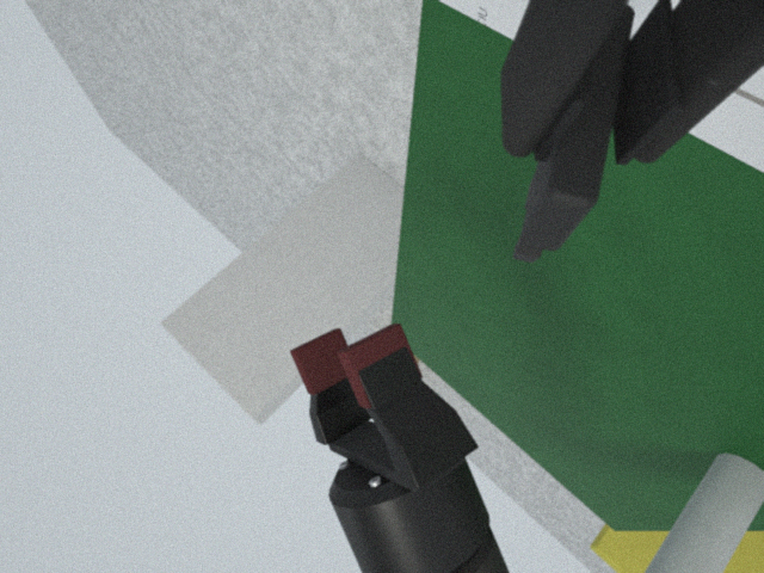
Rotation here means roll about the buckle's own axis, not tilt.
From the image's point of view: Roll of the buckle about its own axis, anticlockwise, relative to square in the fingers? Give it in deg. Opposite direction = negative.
-14

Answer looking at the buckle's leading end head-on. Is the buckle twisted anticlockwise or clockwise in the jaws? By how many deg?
anticlockwise, 14 degrees
